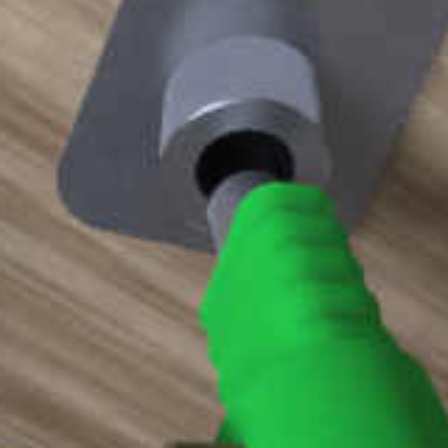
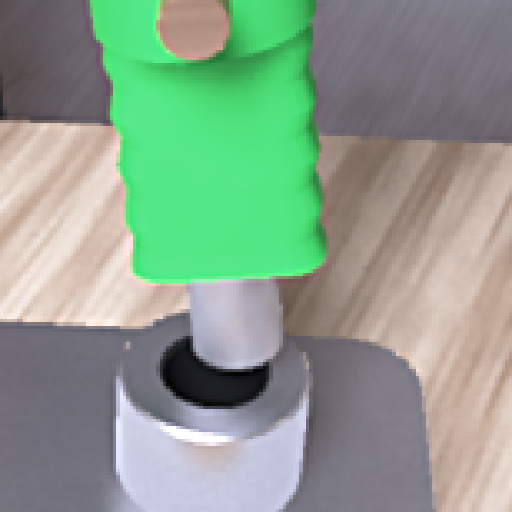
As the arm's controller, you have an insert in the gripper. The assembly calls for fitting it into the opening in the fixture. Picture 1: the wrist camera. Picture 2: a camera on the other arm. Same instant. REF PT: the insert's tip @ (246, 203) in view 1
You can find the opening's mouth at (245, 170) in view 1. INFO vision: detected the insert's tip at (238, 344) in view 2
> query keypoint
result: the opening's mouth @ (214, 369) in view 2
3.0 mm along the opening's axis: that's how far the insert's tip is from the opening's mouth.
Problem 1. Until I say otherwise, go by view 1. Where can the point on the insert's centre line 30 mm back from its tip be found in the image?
(305, 373)
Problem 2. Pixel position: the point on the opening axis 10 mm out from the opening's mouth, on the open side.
(246, 225)
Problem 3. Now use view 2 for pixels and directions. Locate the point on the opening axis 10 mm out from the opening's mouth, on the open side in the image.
(219, 300)
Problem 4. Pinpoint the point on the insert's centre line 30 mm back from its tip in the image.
(212, 94)
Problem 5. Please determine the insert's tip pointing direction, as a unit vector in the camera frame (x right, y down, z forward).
[0.13, 0.85, 0.51]
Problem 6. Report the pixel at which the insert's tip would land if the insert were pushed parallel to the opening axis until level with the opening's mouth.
(236, 364)
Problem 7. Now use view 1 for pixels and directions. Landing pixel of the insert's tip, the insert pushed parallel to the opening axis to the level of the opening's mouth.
(246, 187)
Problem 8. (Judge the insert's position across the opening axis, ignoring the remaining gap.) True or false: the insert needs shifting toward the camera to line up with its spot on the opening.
True
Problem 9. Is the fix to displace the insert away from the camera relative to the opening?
No
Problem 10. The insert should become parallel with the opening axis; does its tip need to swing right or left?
Right
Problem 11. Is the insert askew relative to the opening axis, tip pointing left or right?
Left
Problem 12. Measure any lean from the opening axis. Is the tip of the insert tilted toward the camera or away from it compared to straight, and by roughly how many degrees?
Away from the camera, 4.9°
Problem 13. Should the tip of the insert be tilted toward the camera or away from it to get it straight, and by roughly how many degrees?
Toward the camera, 4.9°
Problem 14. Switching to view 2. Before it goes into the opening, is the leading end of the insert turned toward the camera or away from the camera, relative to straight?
toward
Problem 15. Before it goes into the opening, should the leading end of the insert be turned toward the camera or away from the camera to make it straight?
away
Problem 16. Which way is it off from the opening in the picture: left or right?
Right
